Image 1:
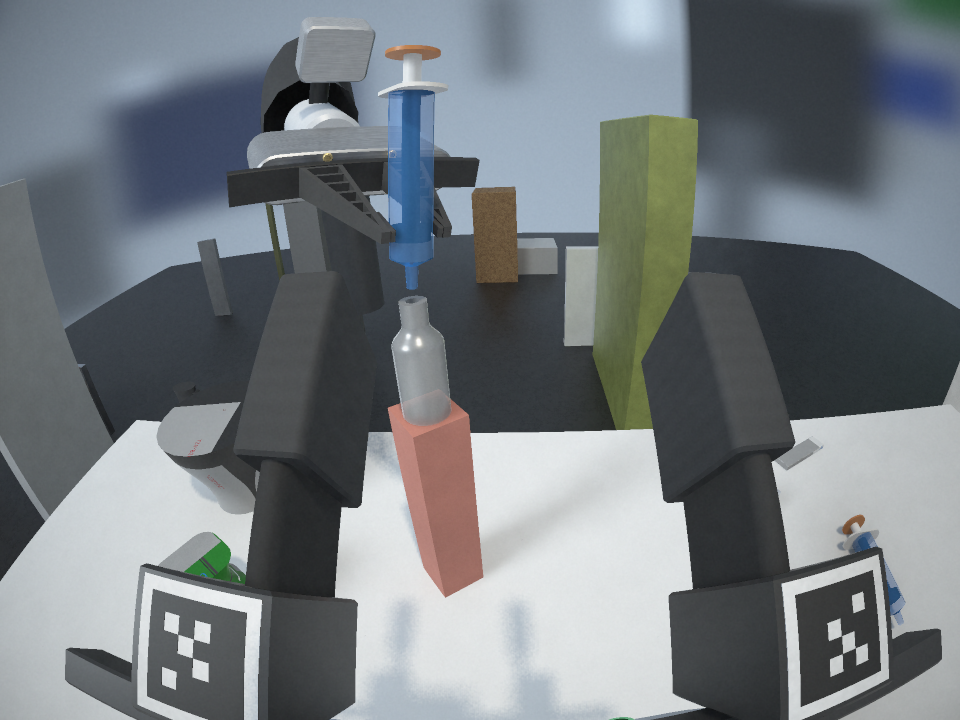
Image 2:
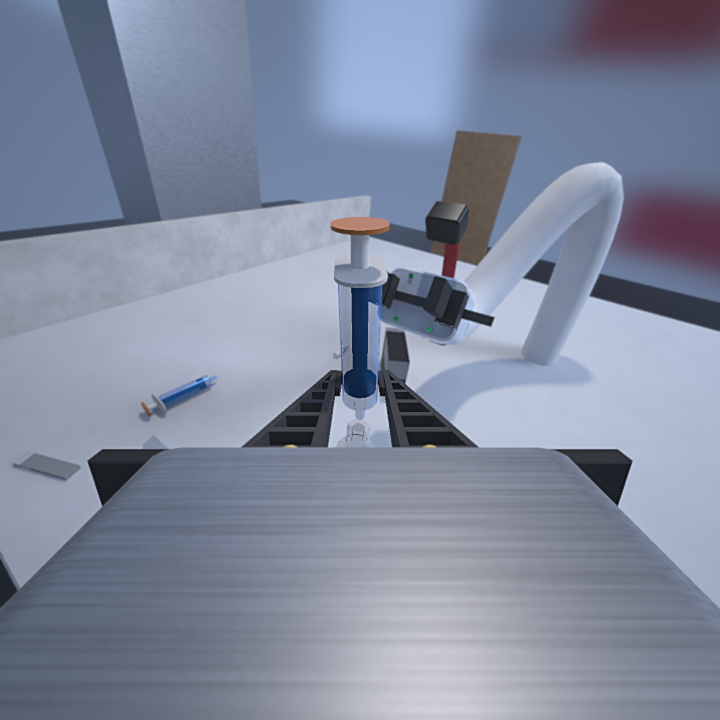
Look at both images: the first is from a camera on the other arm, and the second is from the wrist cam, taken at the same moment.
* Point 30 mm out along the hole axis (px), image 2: (364, 382)
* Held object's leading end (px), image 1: (412, 287)
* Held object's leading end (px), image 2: (360, 416)
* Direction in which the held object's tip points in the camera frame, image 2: [0.00, 0.82, 0.58]
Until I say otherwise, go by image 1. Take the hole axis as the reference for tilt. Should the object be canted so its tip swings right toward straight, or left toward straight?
Right
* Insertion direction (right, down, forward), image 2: [-0.09, 0.82, 0.57]
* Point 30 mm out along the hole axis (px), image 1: (404, 228)
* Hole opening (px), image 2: (358, 427)
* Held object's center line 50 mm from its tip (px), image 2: (360, 331)
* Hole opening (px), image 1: (412, 300)
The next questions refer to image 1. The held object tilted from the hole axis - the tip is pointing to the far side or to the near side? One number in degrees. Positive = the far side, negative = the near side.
-2
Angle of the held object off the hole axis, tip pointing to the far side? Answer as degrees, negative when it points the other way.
-2
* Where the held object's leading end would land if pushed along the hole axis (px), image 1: (413, 301)
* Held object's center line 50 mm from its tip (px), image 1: (410, 160)
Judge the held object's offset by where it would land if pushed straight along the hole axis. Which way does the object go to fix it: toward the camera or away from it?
Away from the camera, 2 mm.
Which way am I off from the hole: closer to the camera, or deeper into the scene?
Closer to the camera.
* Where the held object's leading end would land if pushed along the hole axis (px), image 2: (358, 424)
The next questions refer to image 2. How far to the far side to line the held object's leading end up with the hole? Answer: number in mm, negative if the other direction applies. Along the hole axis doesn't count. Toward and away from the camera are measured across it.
-2
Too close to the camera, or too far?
Too far.
